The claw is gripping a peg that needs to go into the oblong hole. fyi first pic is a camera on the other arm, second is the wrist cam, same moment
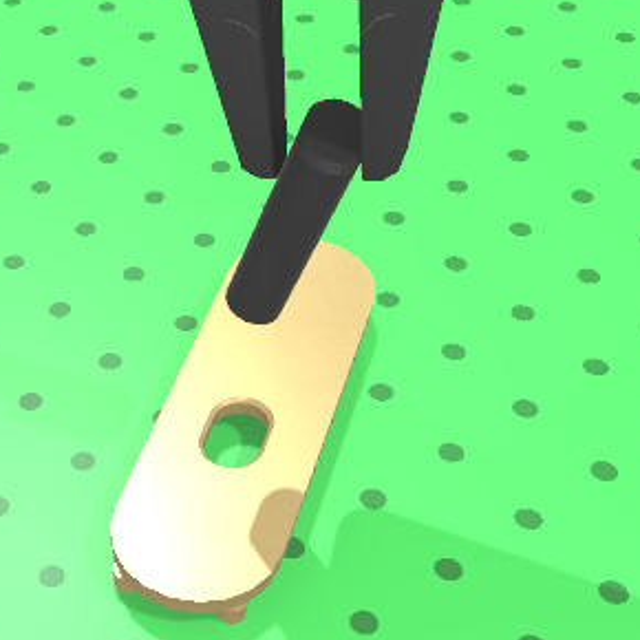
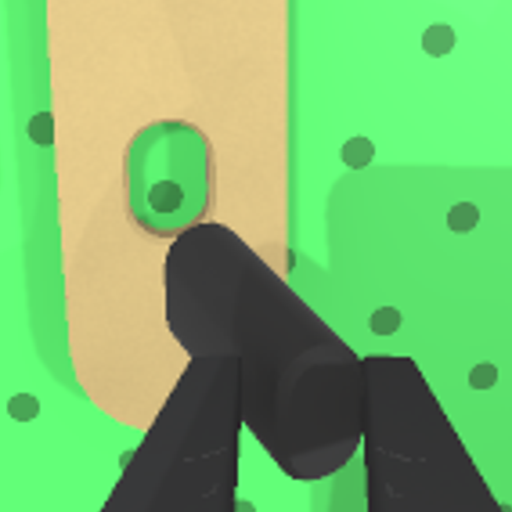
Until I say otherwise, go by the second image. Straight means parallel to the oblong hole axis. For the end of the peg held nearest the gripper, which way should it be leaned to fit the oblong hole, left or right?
left

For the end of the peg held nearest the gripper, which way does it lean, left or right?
right

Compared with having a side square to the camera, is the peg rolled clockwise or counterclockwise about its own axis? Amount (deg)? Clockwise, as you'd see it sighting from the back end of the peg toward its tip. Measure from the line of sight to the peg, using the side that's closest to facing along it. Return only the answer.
35° clockwise

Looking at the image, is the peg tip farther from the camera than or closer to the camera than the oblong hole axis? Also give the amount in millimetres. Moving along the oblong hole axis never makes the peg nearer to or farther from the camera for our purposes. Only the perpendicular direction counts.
0.8 mm closer

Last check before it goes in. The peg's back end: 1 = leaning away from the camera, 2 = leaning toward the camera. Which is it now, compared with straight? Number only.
1

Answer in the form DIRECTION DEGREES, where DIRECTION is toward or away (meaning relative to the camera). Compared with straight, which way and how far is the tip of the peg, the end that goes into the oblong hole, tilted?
toward 4

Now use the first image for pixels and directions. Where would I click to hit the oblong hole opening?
(236, 431)

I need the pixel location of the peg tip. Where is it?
(256, 293)

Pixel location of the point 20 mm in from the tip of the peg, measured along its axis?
(306, 193)

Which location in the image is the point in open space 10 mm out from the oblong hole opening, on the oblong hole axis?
(241, 392)

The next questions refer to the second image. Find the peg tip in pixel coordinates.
(200, 281)

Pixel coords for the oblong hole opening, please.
(169, 183)

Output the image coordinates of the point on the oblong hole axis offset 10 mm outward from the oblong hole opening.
(177, 213)

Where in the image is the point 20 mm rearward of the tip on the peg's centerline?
(277, 366)

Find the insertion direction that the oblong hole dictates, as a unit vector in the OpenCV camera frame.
[-0.17, -0.42, 0.89]

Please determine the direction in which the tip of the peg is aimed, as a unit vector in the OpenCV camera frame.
[-0.42, -0.40, 0.81]

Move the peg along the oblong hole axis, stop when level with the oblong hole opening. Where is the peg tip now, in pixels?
(172, 176)

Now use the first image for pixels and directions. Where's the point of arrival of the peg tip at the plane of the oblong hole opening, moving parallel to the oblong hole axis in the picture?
(240, 428)
